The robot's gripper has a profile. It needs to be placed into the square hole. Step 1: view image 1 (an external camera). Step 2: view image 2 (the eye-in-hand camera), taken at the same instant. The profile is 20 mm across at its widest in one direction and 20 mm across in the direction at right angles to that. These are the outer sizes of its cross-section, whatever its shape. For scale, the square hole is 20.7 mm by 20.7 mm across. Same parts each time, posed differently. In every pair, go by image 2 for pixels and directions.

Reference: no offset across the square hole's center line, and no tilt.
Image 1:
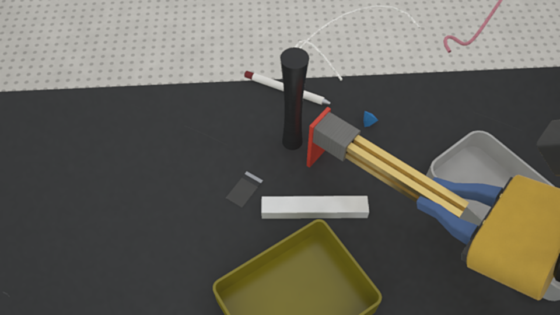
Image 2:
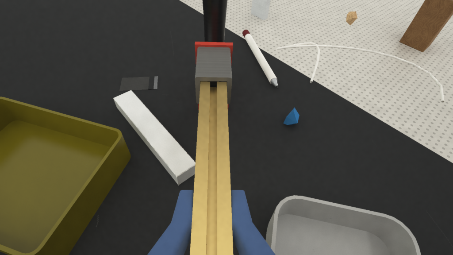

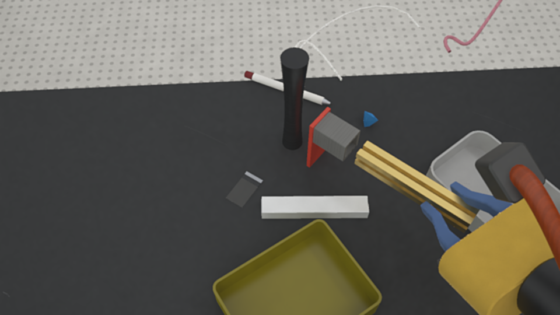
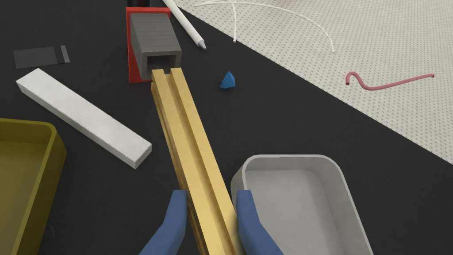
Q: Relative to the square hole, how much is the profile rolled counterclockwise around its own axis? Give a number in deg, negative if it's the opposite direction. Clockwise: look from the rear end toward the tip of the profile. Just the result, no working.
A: 0

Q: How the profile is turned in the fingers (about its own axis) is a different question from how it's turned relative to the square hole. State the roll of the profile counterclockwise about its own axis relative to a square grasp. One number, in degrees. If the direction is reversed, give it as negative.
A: -14

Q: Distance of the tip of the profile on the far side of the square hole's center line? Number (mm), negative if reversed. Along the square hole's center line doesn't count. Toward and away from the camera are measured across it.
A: 0.2

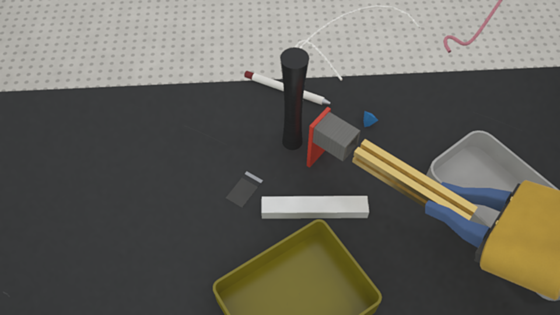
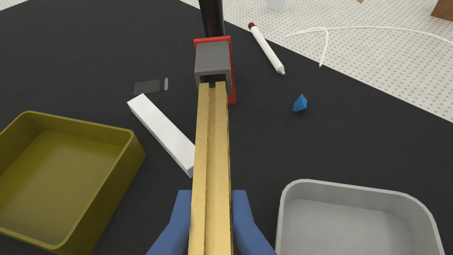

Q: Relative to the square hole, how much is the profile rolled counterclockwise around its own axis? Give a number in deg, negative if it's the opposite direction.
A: 0

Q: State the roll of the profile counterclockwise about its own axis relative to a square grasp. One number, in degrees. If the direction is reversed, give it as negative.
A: 8

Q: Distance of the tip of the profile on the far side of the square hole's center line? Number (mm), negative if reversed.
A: -0.2

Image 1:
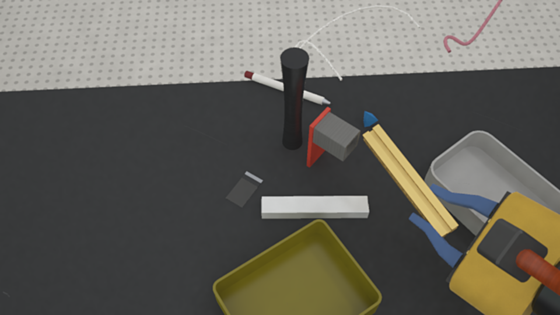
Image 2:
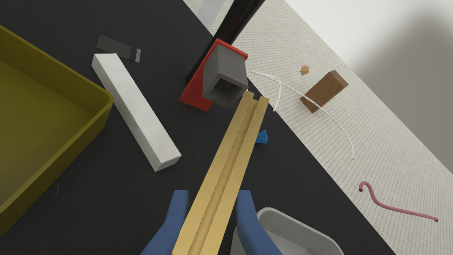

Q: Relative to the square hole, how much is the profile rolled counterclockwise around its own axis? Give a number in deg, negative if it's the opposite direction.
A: 20

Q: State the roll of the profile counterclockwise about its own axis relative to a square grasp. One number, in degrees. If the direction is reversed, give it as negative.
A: -9

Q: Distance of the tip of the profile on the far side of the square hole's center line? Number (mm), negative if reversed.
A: 8.4

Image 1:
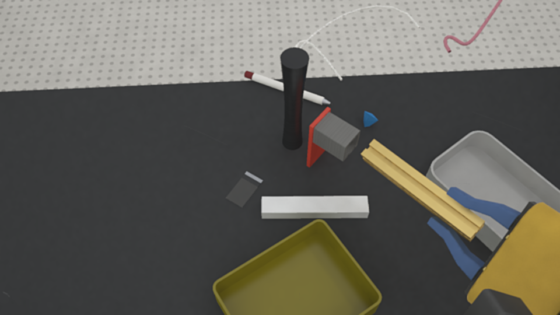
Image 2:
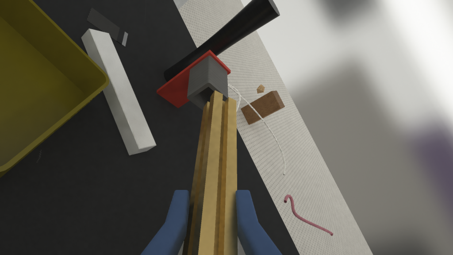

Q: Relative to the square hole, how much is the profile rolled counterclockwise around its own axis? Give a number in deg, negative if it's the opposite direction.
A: 21

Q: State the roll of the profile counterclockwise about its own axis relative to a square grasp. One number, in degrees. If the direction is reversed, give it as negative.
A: -27

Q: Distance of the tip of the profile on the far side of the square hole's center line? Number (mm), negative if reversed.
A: -14.6
